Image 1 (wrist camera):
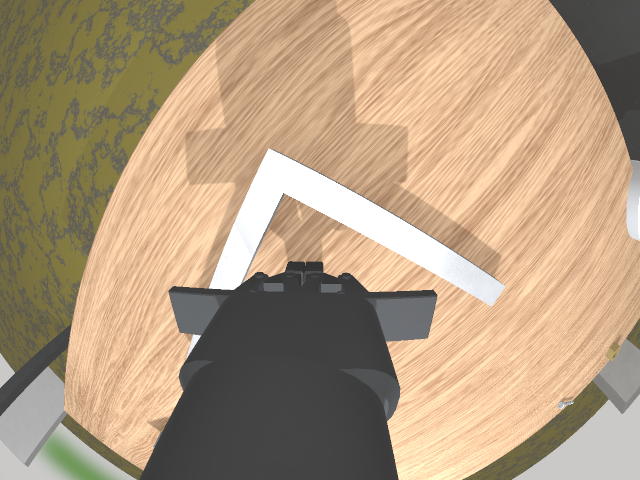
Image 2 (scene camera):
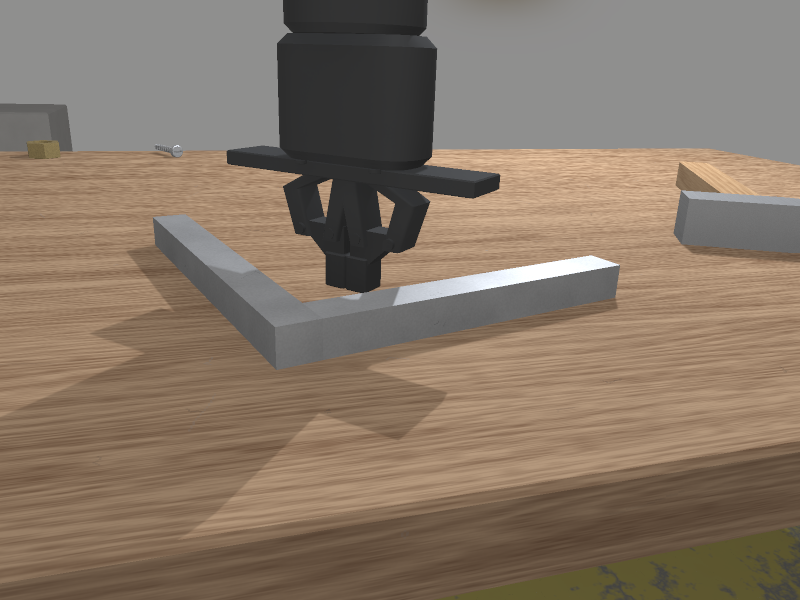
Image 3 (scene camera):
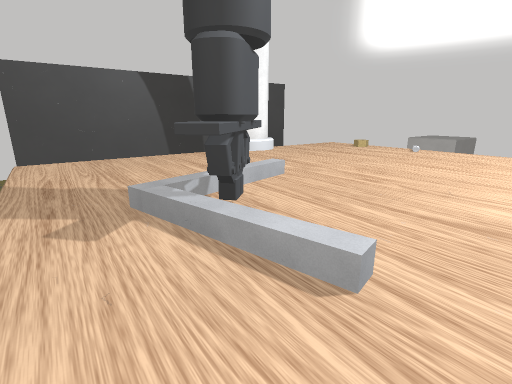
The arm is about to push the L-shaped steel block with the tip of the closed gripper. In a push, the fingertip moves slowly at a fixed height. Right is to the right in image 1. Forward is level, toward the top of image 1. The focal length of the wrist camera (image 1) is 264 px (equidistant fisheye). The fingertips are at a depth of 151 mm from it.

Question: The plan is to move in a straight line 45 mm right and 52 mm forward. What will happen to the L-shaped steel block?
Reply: It slides along with almost no turn.

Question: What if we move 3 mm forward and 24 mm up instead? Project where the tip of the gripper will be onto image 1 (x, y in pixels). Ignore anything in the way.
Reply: [302, 285]
